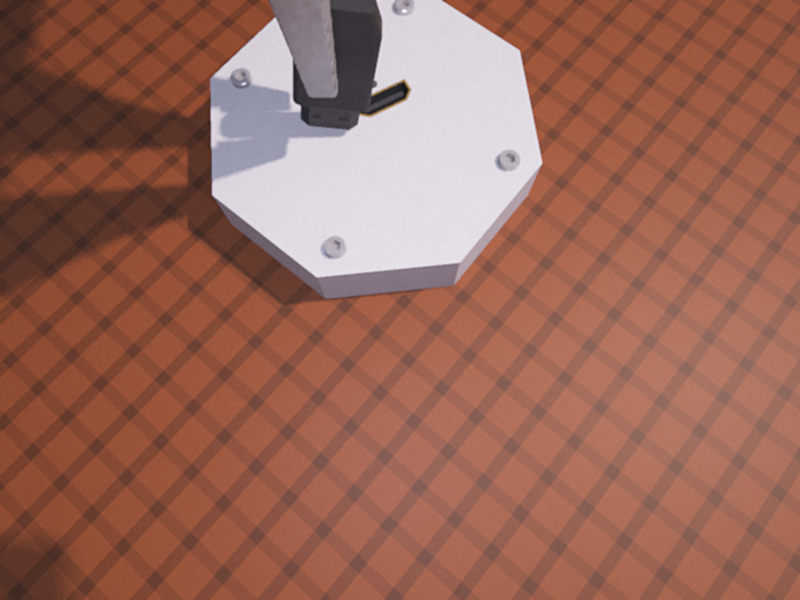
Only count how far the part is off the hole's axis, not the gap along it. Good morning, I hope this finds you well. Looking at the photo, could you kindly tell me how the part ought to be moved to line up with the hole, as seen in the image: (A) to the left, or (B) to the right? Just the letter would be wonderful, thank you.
B
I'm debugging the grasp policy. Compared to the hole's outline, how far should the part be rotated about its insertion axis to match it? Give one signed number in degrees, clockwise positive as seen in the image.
-29°
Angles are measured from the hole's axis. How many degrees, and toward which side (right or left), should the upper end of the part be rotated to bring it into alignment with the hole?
10° to the left
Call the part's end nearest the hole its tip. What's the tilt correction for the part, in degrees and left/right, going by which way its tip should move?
10° right
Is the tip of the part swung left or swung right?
It's swung left.
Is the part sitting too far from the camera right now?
No
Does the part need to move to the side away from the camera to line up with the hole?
Yes
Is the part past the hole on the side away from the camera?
No
